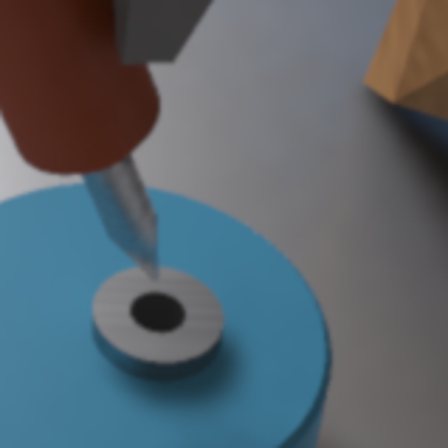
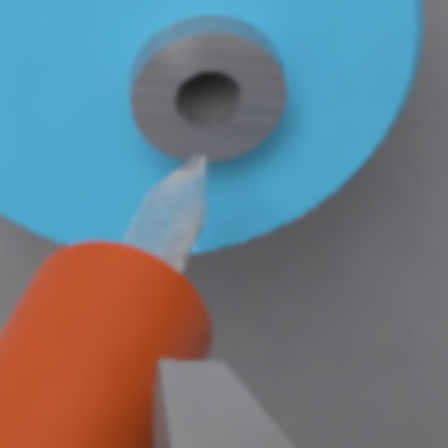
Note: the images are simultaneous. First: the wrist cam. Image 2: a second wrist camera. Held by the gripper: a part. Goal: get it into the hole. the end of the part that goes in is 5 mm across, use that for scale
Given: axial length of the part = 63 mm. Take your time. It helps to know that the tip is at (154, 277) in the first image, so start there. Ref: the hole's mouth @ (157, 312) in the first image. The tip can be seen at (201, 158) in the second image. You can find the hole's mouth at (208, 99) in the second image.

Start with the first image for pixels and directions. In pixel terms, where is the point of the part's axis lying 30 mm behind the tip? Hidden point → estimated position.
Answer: (54, 45)
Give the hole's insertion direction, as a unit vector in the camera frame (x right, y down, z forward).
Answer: [0.02, 0.83, 0.56]
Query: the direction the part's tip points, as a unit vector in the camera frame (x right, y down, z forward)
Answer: [0.37, 0.76, 0.53]
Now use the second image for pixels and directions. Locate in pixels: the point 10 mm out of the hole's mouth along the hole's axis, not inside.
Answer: (220, 169)
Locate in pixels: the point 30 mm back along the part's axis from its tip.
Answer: (78, 399)
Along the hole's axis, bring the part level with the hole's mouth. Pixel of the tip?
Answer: (195, 114)
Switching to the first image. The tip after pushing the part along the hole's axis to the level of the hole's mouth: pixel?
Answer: (150, 323)
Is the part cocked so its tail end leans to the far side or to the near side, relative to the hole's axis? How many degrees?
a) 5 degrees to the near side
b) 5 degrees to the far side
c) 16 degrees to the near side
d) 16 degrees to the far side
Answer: a
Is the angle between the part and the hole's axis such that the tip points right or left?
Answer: right
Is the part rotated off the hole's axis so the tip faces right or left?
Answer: right
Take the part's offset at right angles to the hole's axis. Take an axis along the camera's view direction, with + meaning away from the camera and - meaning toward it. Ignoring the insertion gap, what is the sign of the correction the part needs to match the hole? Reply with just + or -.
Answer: +
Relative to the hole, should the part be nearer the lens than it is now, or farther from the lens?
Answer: Farther
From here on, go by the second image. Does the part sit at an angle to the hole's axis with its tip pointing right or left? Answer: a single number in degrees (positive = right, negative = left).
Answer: +20
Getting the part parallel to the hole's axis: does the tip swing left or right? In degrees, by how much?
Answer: left, 20 degrees
